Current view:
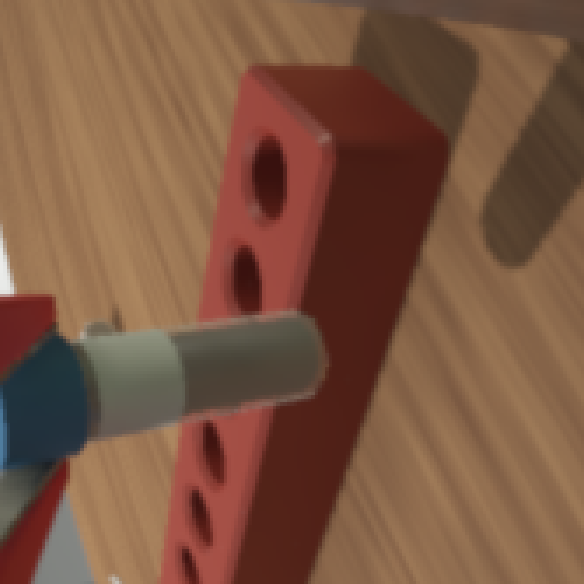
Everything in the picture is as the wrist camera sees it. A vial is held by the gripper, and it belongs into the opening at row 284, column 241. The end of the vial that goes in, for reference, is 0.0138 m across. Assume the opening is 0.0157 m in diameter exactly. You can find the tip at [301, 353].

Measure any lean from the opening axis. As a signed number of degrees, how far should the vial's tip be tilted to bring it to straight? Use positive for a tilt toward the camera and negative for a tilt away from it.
+8°
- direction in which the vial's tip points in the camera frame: [0.76, -0.09, 0.64]
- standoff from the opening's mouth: 7.1 mm
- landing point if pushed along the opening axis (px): [339, 346]
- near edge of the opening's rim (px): [257, 280]
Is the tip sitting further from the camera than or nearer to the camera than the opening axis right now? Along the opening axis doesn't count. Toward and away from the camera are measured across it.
nearer
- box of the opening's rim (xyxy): [224, 244, 258, 324]
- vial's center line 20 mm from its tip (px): [191, 372]
